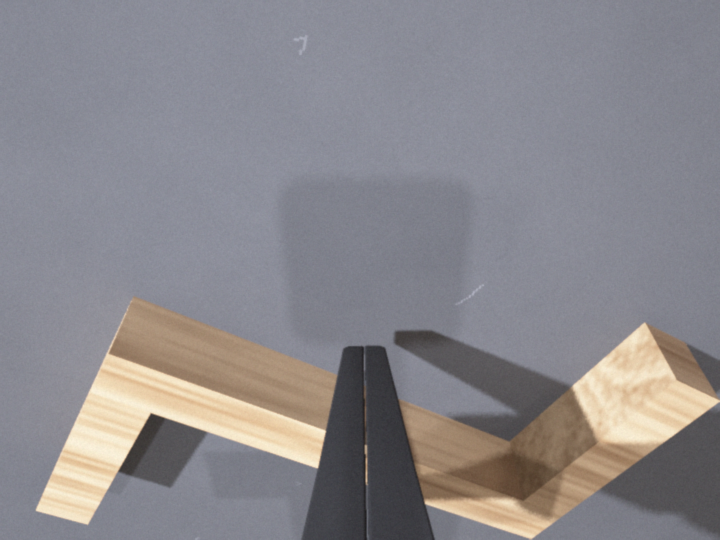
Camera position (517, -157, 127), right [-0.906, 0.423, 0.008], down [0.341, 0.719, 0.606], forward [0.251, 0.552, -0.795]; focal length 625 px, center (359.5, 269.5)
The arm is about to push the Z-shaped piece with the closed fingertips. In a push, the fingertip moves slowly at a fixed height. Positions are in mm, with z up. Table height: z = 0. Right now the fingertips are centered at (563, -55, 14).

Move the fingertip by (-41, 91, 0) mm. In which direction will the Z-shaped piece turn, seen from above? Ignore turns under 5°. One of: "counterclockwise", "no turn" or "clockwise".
clockwise
